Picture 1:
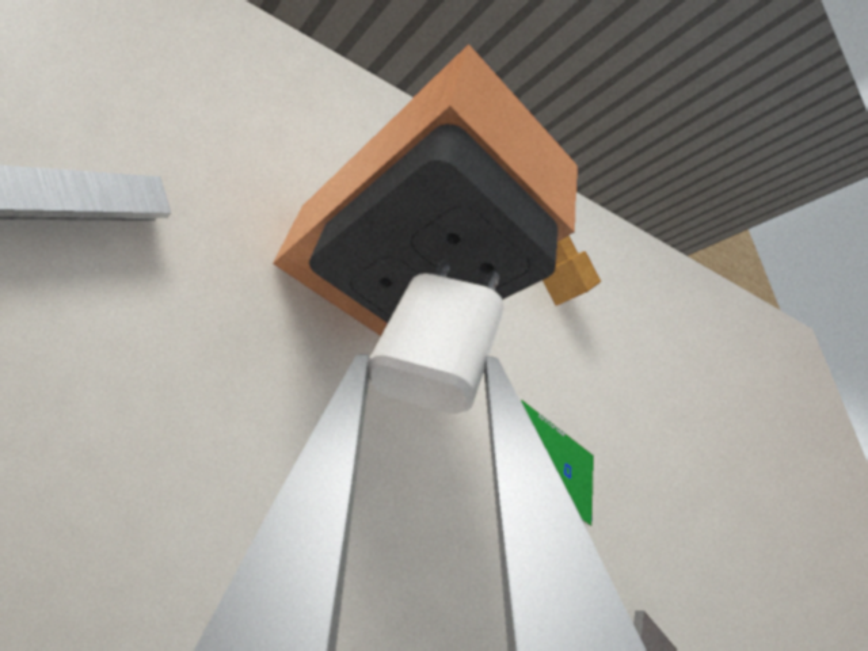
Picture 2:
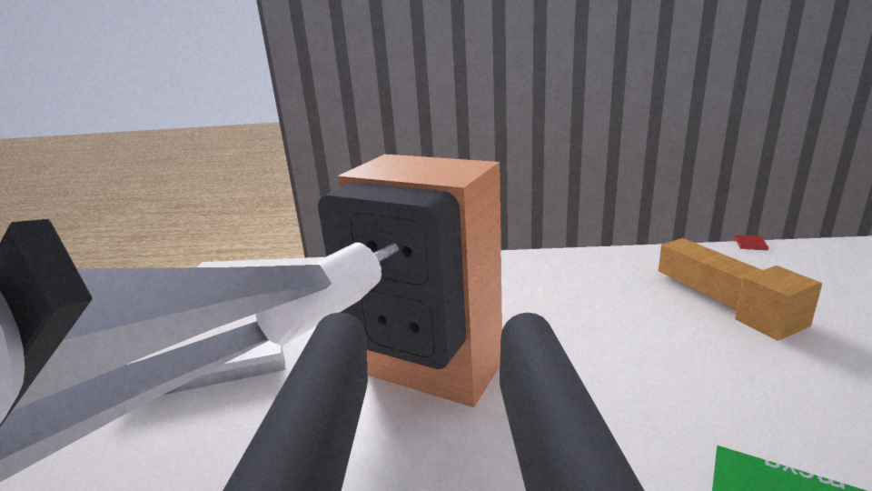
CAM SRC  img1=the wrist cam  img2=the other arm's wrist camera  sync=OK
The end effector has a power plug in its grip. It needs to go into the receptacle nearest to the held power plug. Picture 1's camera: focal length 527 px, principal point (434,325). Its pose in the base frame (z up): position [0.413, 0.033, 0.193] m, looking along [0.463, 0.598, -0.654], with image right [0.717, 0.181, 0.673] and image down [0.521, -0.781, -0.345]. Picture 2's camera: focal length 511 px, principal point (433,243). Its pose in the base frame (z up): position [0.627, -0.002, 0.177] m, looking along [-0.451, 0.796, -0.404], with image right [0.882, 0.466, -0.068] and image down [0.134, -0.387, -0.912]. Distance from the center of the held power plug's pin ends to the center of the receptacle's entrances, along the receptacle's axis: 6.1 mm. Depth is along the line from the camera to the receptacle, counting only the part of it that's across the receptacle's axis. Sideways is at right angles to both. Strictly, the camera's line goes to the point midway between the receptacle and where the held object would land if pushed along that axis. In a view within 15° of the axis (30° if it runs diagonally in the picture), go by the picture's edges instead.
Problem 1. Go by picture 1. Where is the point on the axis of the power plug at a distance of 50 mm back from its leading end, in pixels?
(427,365)

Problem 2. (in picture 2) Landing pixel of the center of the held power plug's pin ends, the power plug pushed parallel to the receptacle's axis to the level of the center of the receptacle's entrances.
(392,251)

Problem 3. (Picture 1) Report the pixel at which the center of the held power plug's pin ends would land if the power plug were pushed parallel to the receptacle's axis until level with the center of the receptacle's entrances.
(471,258)

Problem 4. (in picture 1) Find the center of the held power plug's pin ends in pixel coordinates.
(469,269)

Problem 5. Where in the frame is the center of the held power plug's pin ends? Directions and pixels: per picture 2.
(385,257)

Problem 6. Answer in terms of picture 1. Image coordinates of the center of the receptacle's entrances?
(470,254)

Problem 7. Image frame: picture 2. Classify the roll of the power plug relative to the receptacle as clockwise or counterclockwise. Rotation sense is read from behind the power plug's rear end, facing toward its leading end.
counterclockwise

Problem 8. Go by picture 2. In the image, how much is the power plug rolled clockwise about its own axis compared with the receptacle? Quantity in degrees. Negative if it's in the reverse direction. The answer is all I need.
-43

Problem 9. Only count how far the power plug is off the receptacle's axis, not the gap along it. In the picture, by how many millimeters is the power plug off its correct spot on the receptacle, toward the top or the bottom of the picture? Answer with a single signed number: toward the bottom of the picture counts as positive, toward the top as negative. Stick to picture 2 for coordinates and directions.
+2.1 mm

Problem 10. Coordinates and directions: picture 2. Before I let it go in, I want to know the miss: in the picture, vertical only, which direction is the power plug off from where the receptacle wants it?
Down

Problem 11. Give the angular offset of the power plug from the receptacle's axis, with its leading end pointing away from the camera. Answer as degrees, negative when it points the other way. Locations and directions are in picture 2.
-8

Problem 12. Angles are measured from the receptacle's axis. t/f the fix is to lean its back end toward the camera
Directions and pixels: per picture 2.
true

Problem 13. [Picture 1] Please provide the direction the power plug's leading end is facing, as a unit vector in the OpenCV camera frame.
[0.31, -0.67, 0.67]

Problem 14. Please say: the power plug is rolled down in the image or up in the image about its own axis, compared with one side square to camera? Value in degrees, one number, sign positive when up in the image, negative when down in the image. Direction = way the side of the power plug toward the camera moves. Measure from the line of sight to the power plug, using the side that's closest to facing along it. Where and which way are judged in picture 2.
10

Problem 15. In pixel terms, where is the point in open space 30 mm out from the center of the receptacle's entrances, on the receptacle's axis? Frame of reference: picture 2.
(350,277)

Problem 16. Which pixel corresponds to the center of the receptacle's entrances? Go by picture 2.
(388,249)

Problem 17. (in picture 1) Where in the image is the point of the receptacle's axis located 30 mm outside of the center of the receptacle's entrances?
(458,314)
